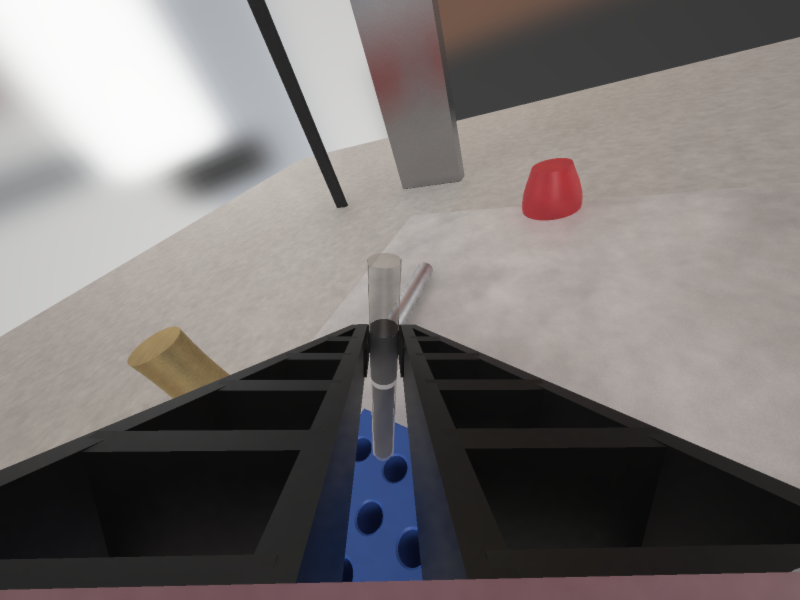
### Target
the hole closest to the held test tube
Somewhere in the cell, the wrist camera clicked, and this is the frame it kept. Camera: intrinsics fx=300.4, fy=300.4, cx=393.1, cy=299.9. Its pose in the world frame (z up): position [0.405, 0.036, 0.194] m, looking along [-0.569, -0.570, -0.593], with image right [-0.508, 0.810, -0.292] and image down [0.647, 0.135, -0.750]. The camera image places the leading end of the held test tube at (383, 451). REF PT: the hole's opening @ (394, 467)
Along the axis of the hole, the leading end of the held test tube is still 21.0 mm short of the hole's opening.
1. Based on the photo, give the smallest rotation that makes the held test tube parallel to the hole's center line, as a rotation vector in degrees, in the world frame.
[13, 14, 0]
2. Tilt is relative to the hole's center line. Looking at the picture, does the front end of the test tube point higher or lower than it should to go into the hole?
lower
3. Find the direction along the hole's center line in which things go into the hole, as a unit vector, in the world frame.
[0.00, 0.00, -1.00]
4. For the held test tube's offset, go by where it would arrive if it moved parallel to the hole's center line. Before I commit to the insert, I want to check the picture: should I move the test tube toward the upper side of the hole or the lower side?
Move it toward the upper side in the picture.
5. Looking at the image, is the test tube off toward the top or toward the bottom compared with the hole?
It's off toward the bottom of the image.
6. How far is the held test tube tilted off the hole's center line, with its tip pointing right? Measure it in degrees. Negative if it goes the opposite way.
-18.2
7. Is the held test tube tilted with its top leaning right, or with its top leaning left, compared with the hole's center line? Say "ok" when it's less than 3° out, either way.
Right
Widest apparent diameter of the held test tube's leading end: 19 px
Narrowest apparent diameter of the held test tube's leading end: 18 px
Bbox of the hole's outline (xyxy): [382, 455, 406, 481]
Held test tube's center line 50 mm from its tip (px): (383, 371)
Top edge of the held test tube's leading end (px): (383, 442)
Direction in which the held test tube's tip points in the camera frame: [-0.02, 0.83, 0.56]
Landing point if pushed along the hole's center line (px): (396, 471)
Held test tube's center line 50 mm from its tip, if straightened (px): (337, 384)
